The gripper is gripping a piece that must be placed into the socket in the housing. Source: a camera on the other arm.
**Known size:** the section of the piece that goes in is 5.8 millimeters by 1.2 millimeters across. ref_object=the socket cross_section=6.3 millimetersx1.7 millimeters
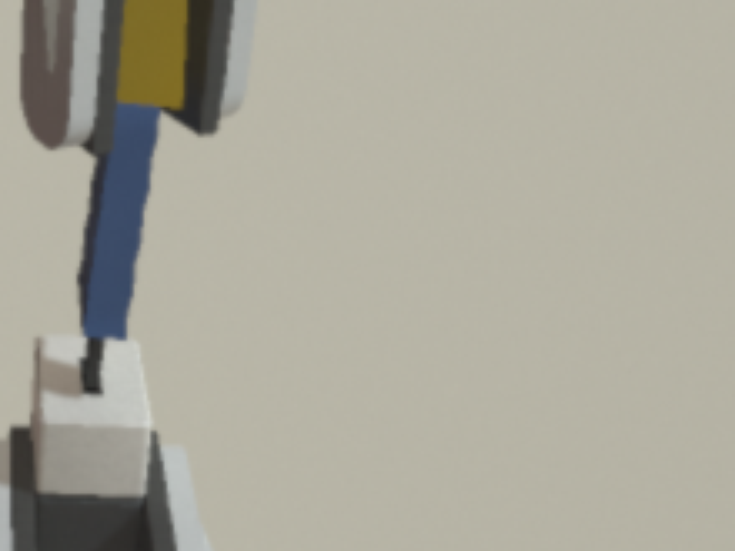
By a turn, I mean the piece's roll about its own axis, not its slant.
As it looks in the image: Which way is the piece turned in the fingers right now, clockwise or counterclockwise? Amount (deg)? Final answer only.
Clockwise, 29°
